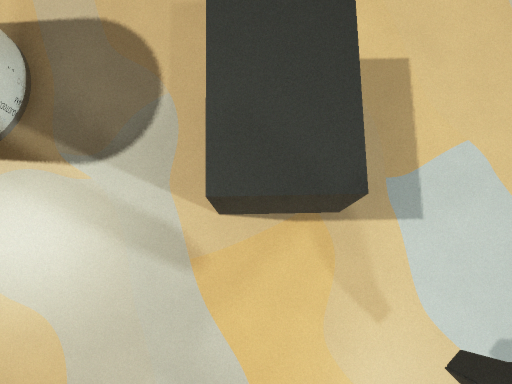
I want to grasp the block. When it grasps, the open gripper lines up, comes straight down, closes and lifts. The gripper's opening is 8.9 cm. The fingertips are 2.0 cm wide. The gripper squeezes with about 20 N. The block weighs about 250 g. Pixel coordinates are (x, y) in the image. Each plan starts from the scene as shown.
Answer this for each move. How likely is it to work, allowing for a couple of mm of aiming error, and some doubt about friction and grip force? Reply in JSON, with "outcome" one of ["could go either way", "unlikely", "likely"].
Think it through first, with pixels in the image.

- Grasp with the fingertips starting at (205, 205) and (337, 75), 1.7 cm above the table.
Way in: a finger hits the block at (338, 17).
Answer: {"outcome": "unlikely"}

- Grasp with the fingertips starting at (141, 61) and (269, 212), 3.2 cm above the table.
Way in: a finger hits the block at (291, 188).
Answer: {"outcome": "unlikely"}

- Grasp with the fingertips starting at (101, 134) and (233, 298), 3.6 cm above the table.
Way in: clear.
Between the pads: nothing. They close 0.7 cm to the side of it.
Answer: {"outcome": "unlikely"}
